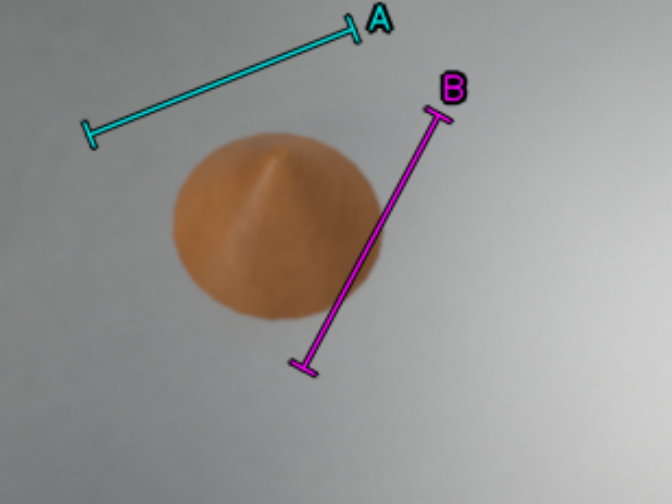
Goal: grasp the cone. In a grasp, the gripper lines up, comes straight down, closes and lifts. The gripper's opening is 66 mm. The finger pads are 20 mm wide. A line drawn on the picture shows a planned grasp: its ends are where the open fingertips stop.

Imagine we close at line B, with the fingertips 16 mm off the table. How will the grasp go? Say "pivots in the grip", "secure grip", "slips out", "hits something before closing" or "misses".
misses
